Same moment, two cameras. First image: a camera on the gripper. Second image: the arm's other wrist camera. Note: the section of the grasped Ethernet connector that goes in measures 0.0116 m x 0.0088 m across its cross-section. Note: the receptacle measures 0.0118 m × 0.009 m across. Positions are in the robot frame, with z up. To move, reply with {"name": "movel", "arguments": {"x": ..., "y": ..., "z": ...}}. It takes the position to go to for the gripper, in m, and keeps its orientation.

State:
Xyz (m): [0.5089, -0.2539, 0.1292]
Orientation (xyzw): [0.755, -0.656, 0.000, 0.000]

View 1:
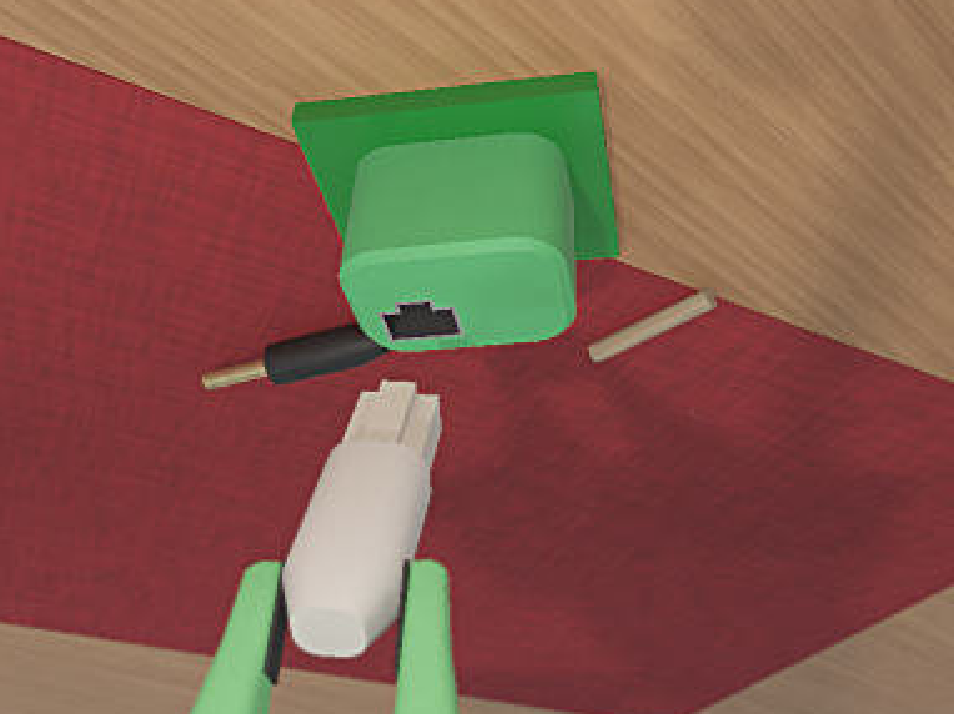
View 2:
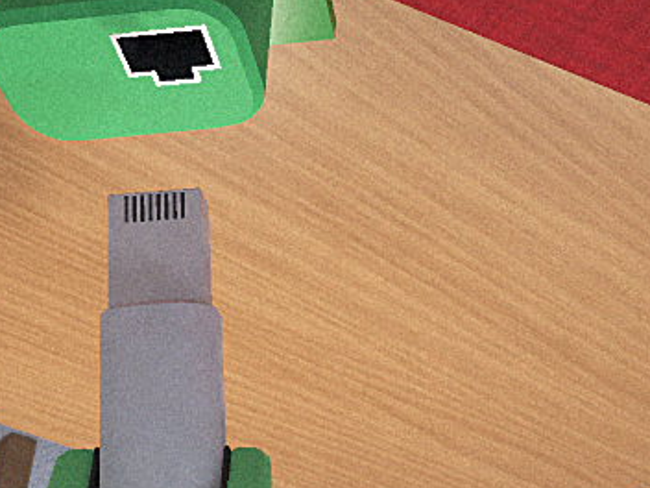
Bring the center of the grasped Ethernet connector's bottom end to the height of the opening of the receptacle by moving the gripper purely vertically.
{"name": "movel", "arguments": {"x": 0.5089, "y": -0.2539, "z": 0.1082}}
